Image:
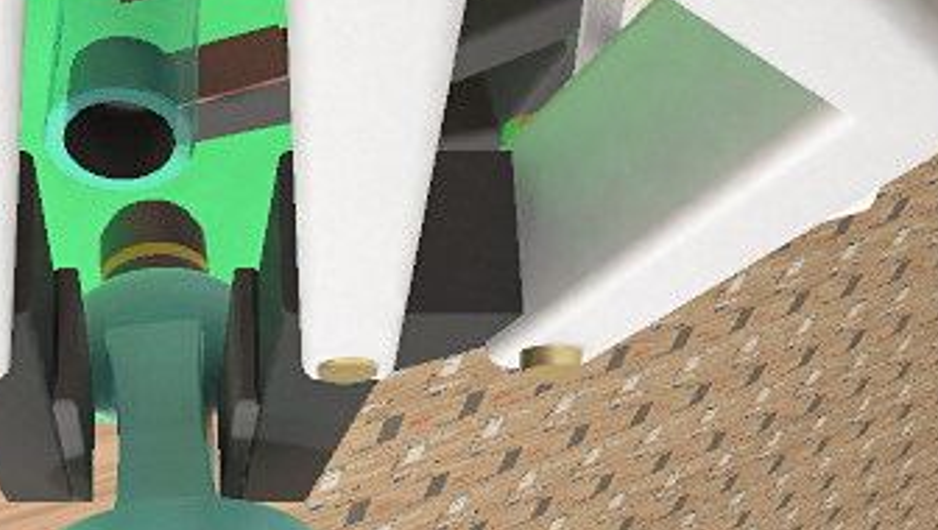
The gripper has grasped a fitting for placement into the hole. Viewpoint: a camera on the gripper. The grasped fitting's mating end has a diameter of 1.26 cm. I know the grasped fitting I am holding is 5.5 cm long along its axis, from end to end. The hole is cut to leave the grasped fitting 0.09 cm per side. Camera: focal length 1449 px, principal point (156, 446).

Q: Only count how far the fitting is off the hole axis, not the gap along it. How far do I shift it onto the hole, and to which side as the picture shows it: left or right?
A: 4.5 mm to the left
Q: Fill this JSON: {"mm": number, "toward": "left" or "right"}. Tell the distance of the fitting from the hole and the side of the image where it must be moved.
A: {"mm": 4.5, "toward": "left"}
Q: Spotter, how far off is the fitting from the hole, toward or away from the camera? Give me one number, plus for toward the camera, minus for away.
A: +4.9 mm
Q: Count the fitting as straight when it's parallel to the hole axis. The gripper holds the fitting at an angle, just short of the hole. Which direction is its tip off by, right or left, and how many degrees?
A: Left, 6 degrees
